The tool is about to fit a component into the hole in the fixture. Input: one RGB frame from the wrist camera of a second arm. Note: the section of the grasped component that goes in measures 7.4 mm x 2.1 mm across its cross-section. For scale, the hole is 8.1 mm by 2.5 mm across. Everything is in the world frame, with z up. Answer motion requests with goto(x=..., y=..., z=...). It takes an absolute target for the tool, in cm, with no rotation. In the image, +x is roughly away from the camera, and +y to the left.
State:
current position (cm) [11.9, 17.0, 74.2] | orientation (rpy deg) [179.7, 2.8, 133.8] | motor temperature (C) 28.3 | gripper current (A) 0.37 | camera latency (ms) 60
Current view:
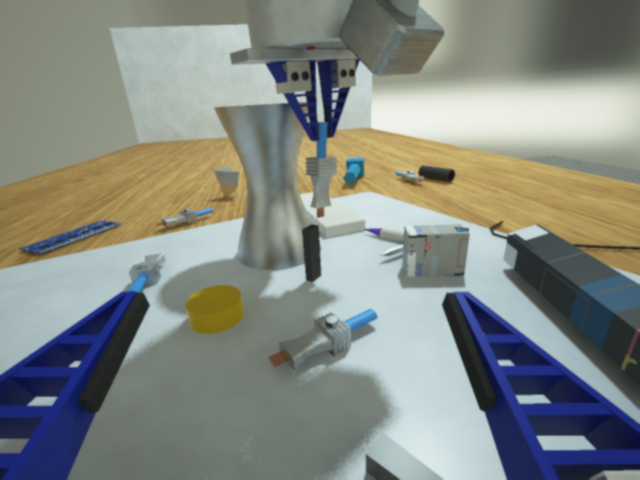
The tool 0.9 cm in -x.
goto(x=11.0, y=17.0, z=74.2)
